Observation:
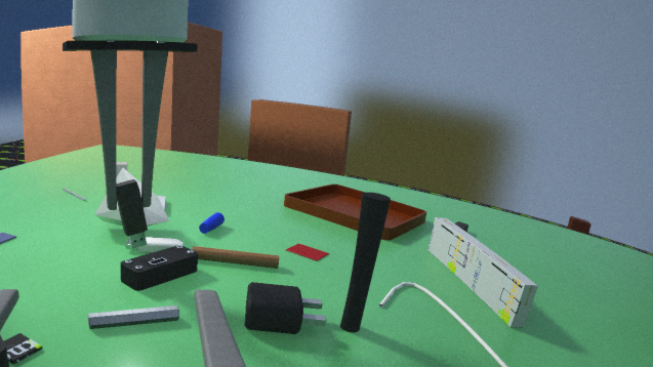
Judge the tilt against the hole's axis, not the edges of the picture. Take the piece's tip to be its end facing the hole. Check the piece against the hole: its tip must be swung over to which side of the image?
Left

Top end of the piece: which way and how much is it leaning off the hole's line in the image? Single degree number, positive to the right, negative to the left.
-11°

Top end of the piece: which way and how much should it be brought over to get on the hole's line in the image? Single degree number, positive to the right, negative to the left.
11°

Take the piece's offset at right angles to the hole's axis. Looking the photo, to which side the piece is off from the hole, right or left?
Left

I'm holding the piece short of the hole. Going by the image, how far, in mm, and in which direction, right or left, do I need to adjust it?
14 mm, right

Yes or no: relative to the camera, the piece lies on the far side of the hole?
Yes
